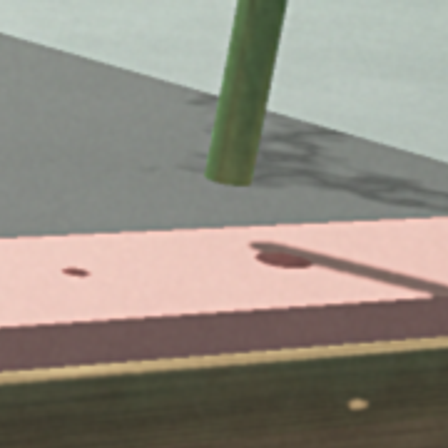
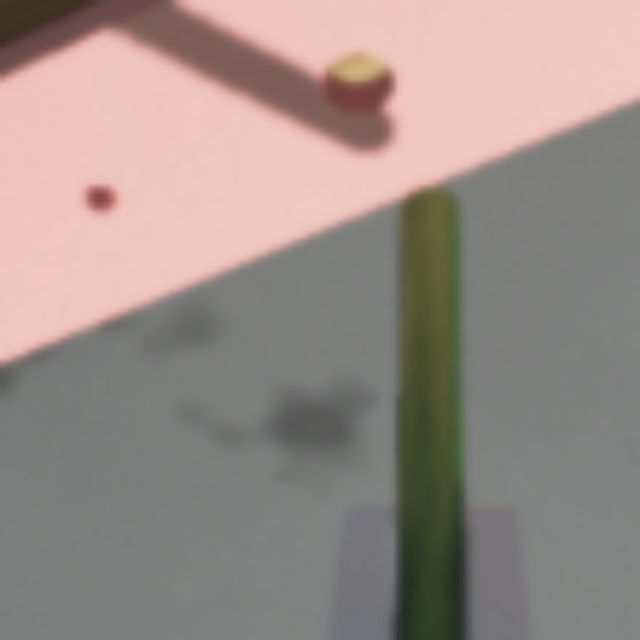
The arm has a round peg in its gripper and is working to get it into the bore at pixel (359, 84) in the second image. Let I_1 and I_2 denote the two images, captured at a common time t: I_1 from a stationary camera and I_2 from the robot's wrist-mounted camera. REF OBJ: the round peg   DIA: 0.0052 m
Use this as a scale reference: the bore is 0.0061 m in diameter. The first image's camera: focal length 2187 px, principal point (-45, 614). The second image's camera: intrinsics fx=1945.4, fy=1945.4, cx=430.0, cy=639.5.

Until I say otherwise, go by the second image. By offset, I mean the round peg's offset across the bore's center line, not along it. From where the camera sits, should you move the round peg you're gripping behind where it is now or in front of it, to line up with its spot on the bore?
In front

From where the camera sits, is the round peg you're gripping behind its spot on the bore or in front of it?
Behind

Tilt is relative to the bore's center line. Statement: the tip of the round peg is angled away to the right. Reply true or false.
true

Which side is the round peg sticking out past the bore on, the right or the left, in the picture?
right

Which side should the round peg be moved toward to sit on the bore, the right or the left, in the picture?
left

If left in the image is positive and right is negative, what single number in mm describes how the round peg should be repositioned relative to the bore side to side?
+5.4 mm
